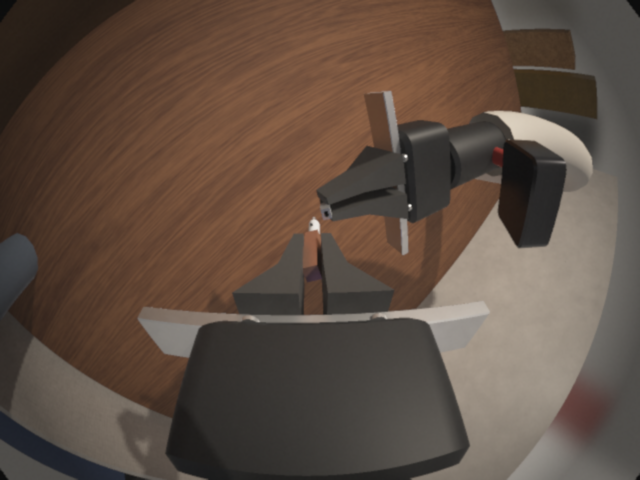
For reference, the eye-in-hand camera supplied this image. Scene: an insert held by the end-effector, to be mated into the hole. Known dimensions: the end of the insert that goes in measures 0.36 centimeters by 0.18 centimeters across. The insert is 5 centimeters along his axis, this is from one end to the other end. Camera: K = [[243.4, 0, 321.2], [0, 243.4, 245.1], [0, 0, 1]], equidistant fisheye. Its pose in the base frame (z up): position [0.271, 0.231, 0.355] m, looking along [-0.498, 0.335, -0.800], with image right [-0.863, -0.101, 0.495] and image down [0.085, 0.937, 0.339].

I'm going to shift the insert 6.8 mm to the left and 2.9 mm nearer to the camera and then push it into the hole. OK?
No. That move goes the wrong way. Tilt the insert's back end 4.8° further from the camera, pivoting on its tip. Roll it 2.4° clockwise, as seen from its back end. Move the insert 6.8 mm to the right and 2.9 mm nearer to the camera. Then slide it straight in.
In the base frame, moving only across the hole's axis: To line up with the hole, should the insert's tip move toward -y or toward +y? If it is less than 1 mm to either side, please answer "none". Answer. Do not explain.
-y
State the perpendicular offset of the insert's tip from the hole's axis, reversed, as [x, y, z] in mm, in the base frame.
[-5.1, -3.9, 3.7]
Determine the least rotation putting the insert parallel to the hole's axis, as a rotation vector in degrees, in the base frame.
[-4, -2, 3]
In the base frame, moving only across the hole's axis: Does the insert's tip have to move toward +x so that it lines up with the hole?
No
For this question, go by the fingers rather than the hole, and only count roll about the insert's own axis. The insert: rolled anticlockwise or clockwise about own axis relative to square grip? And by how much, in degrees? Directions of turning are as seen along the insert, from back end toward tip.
Unclear from this view: somewhere between 4.0° anticlockwise and 45.0° anticlockwise. I'd look again from closer, or from another side.
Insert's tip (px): [314, 219]
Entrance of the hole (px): [326, 214]
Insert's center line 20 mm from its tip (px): [313, 236]
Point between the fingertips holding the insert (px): [312, 247]
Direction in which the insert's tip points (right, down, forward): [-0.01, -0.51, 0.86]
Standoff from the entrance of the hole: 0.3 mm
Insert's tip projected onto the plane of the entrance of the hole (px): [314, 219]
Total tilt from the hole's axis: 5.1°
